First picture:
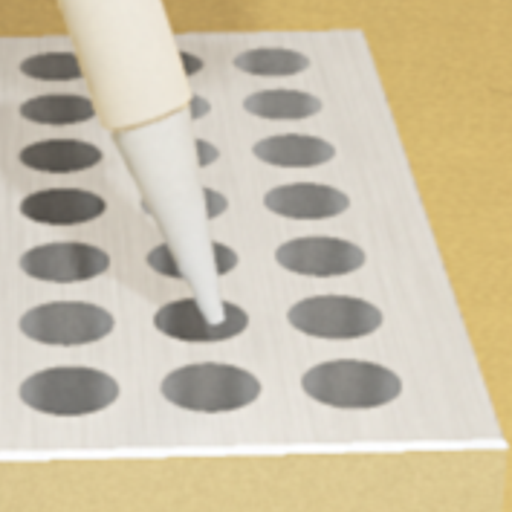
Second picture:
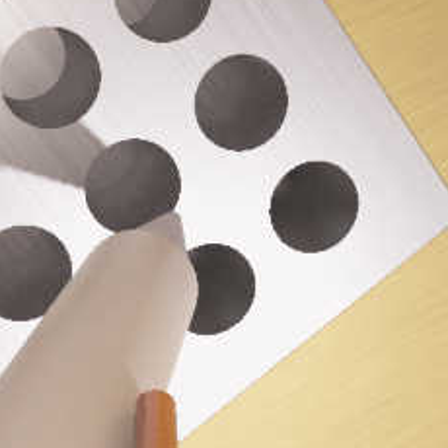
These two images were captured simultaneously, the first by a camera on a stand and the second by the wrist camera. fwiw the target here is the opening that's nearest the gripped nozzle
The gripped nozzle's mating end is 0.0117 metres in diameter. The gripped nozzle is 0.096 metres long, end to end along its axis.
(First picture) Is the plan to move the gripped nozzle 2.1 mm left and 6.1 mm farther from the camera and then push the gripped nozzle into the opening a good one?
Not yet. Swing the gripped nozzle's rear end 18° right and 12° closer to the camera, pivoting on its tip. Then make that move, and slide it straight in.
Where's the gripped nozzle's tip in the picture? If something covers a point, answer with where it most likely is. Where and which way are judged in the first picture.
[215, 320]
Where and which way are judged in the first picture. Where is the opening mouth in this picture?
[201, 319]
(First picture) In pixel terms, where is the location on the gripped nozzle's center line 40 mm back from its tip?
[126, 51]
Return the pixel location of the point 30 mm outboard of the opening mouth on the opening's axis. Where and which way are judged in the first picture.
[203, 127]
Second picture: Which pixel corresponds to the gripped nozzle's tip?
[173, 219]
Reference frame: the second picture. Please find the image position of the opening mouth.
[133, 187]
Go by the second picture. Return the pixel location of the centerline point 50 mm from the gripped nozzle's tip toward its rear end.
[107, 346]
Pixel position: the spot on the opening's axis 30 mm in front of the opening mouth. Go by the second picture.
[191, 242]
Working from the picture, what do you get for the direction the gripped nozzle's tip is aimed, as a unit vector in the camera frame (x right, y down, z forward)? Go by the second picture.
[0.15, -0.18, 0.97]
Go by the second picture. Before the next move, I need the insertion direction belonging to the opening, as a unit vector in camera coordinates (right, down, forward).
[-0.22, -0.18, 0.96]
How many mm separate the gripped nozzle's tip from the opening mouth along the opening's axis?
3.1 mm
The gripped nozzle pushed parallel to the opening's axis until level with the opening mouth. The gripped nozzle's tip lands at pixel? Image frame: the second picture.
[167, 214]
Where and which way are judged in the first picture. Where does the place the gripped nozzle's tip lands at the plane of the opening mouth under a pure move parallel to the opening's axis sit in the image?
[215, 340]
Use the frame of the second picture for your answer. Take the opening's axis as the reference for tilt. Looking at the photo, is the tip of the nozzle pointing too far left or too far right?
It's pointing too far right.
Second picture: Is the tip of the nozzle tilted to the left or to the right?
The tip is tilted to the right.
